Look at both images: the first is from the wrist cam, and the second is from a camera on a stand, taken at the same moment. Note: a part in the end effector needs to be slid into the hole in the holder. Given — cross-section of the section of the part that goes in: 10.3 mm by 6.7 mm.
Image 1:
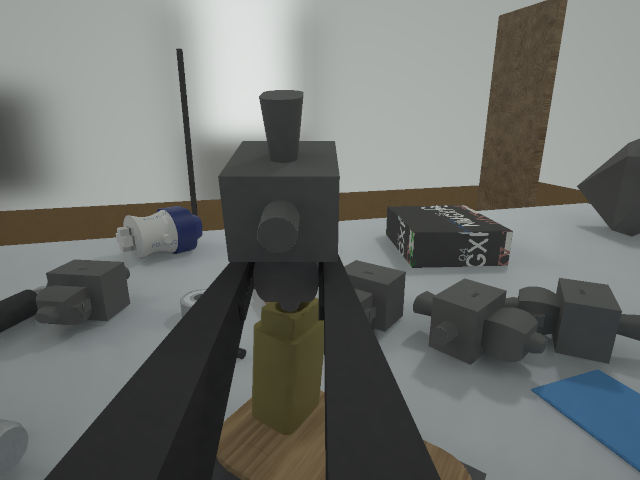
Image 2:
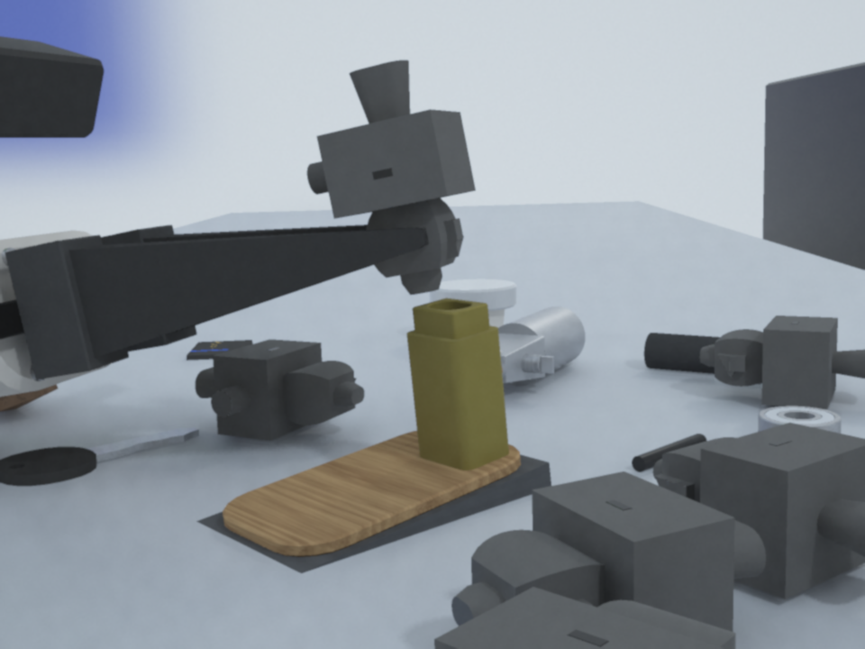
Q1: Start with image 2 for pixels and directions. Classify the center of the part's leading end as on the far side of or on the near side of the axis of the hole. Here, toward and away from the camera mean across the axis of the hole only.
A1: Far side

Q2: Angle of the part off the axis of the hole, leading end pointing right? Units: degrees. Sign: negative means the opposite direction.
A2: 6

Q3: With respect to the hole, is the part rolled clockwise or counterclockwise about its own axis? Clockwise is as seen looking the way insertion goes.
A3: Counterclockwise

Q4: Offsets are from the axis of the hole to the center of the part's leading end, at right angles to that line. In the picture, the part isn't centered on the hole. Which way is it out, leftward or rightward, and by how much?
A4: Leftward, 5.7 mm

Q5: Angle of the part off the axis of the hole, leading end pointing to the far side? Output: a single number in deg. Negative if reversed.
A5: -7
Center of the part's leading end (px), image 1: (290, 303)
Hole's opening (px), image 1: (292, 303)
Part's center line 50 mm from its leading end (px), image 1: (282, 117)
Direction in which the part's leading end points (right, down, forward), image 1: [0.00, 0.89, 0.46]
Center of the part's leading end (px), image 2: (424, 292)
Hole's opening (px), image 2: (449, 305)
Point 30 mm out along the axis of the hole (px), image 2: (437, 181)
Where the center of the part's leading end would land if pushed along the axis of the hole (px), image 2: (426, 305)
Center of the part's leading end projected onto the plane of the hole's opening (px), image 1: (289, 313)

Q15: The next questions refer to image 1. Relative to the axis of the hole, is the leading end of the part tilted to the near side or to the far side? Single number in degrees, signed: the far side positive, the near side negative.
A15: 7
